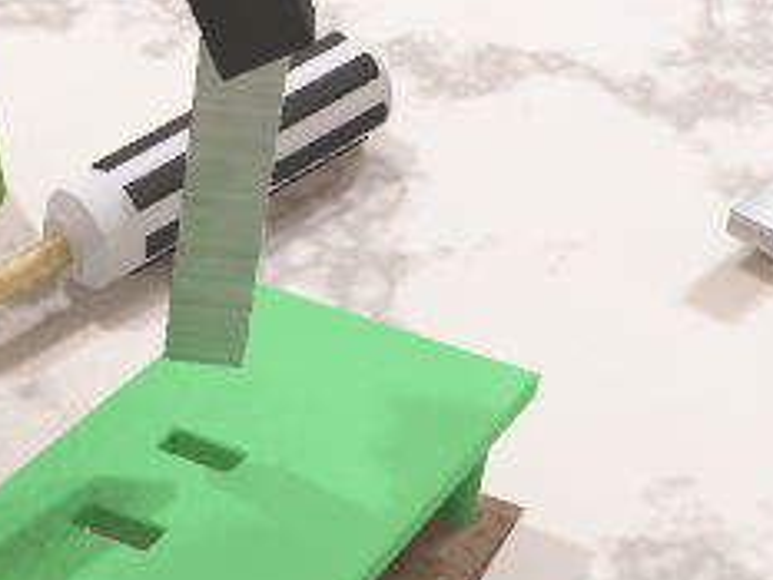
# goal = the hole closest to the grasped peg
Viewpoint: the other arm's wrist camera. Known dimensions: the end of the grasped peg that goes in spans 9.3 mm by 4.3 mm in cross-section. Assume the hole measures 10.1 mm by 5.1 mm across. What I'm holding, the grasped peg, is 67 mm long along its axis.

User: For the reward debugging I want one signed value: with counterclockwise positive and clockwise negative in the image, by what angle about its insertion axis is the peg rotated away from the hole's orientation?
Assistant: 27°

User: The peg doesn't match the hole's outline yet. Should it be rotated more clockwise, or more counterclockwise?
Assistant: It should be rotated more clockwise.

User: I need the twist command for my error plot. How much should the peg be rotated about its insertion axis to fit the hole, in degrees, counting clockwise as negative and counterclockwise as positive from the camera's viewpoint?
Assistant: -27°

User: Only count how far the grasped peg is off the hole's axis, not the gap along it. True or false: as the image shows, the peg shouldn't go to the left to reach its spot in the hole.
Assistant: True

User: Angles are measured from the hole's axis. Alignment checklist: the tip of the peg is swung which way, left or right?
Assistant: left
